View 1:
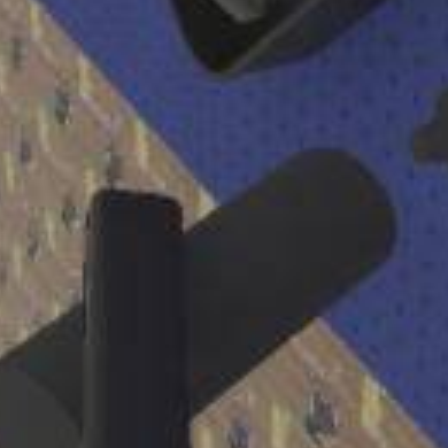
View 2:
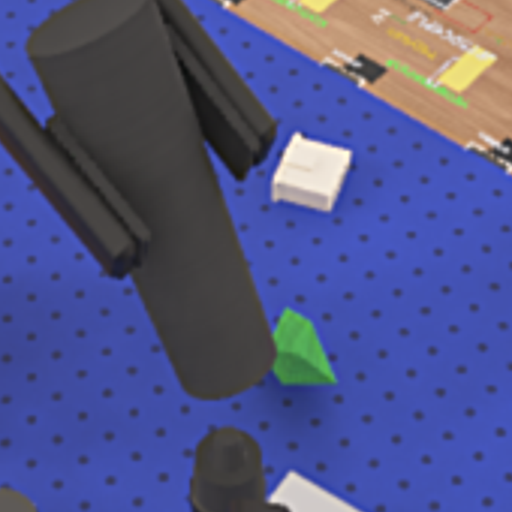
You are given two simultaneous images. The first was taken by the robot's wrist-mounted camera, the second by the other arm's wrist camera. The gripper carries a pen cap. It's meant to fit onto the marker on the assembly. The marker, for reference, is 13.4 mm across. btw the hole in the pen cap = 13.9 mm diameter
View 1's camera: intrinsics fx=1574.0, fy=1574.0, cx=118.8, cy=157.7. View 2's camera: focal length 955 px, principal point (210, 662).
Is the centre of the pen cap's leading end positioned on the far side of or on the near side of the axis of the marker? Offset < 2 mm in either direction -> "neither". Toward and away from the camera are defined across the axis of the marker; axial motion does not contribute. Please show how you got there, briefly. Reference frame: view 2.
View 2: leading end at (228, 366), marker at (228, 435)
View 1: leading end at (338, 209), marker at (417, 147)
Let g be the gap along the axis, d the offset away from view 2's camera, and s the offset to the right in view 2
s ≈ 0.1 mm
In view 2 it looks 10.8 mm out along the axis: 0.56 g + 0.83 d = 10.8
In view 1 it looks 10.8 mm out along the axis: 0.87 g - 0.03 d + 0.49 s = 10.8
Solving: g = 12.5 mm, d = 4.6 mm
=> far side
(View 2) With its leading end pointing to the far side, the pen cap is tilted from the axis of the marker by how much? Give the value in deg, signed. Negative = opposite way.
-16
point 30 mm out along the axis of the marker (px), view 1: (194, 211)
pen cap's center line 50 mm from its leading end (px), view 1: (45, 428)
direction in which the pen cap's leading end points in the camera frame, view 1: [0.66, -0.41, 0.63]
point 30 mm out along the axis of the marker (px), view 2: (228, 312)
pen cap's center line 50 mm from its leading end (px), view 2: (94, 36)
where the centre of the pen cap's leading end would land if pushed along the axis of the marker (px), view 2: (228, 413)
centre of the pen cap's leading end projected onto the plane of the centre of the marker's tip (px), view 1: (428, 182)
